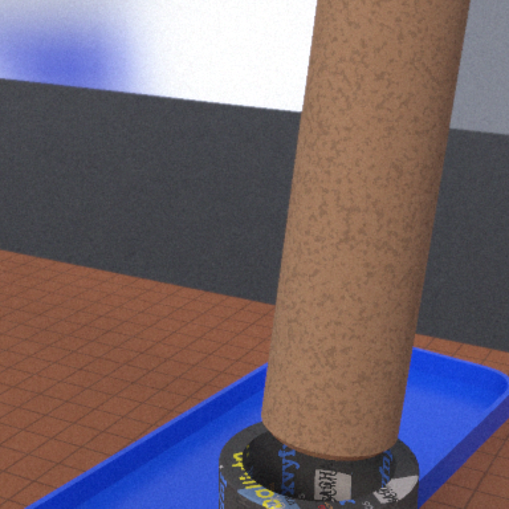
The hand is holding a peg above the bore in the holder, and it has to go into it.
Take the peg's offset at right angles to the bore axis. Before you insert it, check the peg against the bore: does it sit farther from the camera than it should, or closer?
Closer
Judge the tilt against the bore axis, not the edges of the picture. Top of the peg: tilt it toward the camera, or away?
Toward
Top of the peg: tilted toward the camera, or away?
Away
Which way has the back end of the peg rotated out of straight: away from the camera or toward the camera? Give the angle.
Away from the camera, 3°
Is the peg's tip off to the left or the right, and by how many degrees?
The left, 6°
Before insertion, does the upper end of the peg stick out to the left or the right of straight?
right
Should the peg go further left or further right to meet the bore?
left
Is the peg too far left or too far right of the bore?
right
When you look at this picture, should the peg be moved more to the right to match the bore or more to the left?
left
